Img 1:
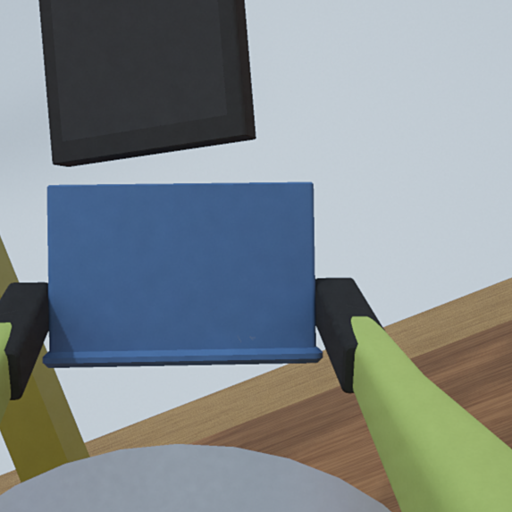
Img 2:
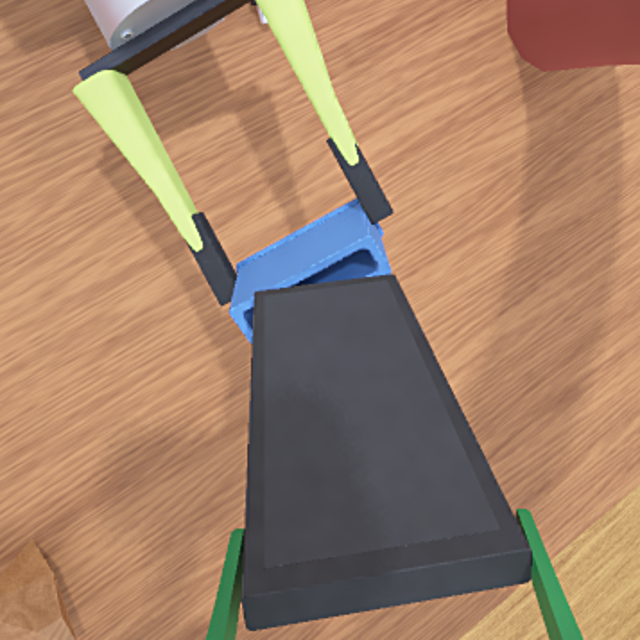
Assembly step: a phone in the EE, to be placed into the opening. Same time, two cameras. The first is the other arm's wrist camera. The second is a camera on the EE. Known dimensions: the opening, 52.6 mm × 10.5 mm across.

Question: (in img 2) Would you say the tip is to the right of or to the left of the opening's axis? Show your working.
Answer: Tip at [326, 292], opening at [309, 292]
Gap along the axis ≈ 8.1 mm
Pushed straight in, it lands at [325, 282]
Its miss has a component of 16.1 px right
Scale that way ≈ 2.75 px/mm
Offset = 16.1 / 2.75 = 5.9 mm
Answer: Right
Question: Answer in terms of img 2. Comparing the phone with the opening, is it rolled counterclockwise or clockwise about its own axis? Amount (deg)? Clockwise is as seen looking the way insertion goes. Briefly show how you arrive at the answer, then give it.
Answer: Across its tip, its midline runs from [255, 301] to [396, 283]
Matched to the opening, that would run from [265, 326] to [388, 257]
So it's rolled about 24° clockwise
Answer: 24 degrees clockwise
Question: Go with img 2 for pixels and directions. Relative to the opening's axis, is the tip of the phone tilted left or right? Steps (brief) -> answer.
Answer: Tip at [326, 292]
50 mm back along its center line: [342, 368]
If it were straight, that would be at [332, 374]
The difference has a component of 10.9 px right
At about 3.62 px/mm, that's 10.9 / 3.62 = 3.0 mm
Its rear end leans asin(3.0 / 50) = 3° that way, so its tip points left
Answer: Left
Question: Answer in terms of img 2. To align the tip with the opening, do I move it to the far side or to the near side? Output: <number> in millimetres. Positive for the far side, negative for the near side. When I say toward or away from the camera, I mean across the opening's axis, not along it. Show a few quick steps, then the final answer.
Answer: Img 2: tip at [326, 292], opening at [309, 292]
Img 1: tip at [150, 152], opening at [181, 187]
Let g be the gap along the axis, d the offset away from img 2's camera, and s the offset to the right in img 2
s ≈ 5.8 mm
In img 2 it looks 0.1 mm out along the axis: 0.45 g + 0.89 d - 0.03 s = 0.1
In img 1 it looks 8.1 mm out along the axis: 0.99 g - 0.09 d - 0.05 s = 8.1
Solving: g = 8.1 mm, d = -3.8 mm
Answer: 3.8
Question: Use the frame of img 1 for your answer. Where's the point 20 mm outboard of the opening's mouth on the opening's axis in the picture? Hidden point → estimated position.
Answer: [179, 101]
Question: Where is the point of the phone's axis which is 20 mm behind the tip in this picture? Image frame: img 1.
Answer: [143, 66]
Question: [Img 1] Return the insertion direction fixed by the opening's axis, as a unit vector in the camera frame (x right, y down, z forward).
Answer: [0.02, 1.00, 0.00]
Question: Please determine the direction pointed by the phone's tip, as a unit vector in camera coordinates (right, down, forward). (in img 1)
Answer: [0.08, 1.00, 0.00]
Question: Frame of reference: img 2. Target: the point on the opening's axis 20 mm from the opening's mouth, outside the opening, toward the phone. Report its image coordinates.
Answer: [310, 319]
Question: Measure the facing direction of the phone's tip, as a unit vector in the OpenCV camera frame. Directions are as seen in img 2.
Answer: [-0.12, -0.29, 0.95]
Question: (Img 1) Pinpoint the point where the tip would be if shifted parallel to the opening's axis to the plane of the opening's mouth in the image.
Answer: [151, 187]
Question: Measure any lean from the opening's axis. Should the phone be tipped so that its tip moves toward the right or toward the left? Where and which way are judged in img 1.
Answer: Its tip should move toward the left.
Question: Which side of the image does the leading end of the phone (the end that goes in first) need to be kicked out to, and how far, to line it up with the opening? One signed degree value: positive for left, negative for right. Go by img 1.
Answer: 4°
